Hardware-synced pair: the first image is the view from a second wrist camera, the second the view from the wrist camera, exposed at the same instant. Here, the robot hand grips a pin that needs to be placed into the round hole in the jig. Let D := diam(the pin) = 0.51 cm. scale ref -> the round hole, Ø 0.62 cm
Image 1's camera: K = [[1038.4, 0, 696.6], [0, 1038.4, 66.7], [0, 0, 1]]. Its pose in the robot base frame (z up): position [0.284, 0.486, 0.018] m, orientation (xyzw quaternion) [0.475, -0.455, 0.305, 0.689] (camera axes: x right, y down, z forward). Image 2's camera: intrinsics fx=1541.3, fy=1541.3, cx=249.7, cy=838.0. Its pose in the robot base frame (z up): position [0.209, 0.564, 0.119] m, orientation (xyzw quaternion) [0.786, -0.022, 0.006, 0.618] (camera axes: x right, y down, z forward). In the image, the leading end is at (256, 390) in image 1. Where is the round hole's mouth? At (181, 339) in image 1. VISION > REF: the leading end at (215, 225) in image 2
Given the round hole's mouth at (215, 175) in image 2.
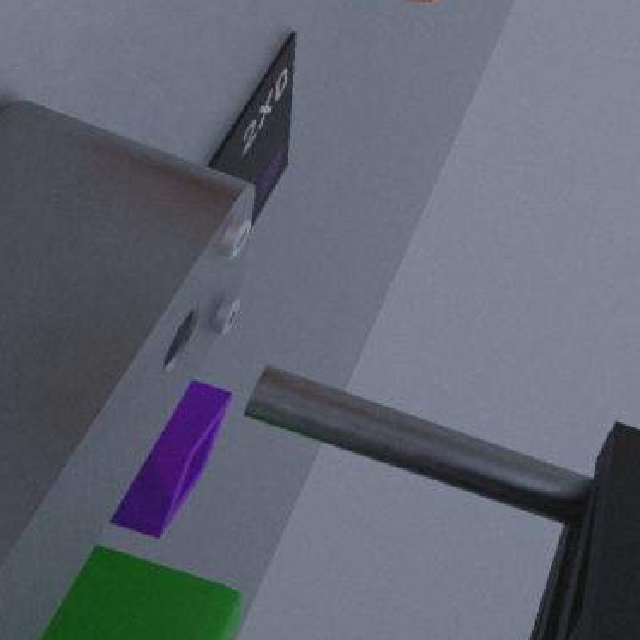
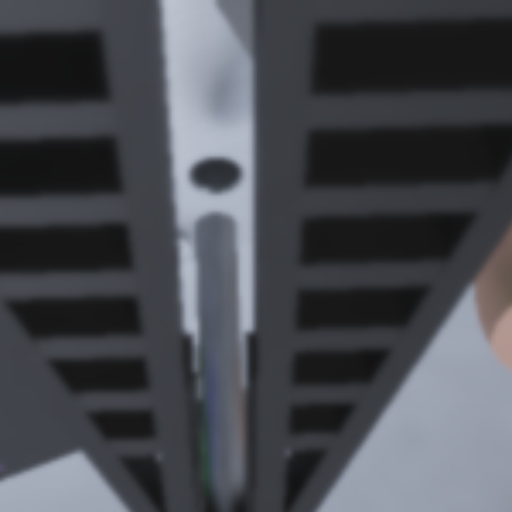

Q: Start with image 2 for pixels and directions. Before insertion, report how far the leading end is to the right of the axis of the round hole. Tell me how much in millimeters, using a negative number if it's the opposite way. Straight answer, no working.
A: 0
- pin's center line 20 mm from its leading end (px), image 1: (448, 456)

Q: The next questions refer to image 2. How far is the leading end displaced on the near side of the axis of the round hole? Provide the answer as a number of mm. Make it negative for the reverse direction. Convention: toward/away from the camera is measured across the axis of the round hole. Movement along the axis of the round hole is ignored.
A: 3
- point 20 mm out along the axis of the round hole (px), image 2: (221, 321)
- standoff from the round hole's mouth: 9 mm
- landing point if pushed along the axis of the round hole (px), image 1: (166, 359)
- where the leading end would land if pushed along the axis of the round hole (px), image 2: (213, 159)
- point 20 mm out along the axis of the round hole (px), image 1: (372, 406)
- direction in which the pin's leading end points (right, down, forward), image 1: [-0.92, -0.38, -0.14]
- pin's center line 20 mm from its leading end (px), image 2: (220, 376)

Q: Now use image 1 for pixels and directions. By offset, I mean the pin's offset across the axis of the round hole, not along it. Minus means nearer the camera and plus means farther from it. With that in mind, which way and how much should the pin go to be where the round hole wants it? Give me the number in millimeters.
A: +2 mm

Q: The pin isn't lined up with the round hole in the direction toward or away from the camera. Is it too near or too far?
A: Too near
